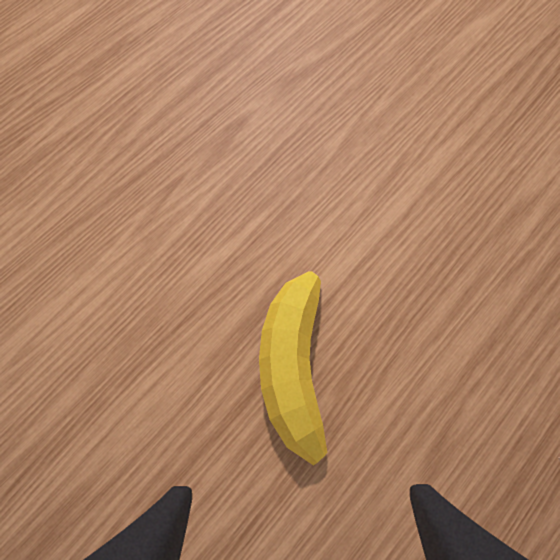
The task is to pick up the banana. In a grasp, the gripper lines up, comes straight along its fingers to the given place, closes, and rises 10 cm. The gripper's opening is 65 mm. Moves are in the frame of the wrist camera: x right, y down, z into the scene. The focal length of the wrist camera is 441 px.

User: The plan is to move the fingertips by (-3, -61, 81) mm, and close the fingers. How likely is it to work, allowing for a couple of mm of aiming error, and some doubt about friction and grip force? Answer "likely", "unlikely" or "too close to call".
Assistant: unlikely
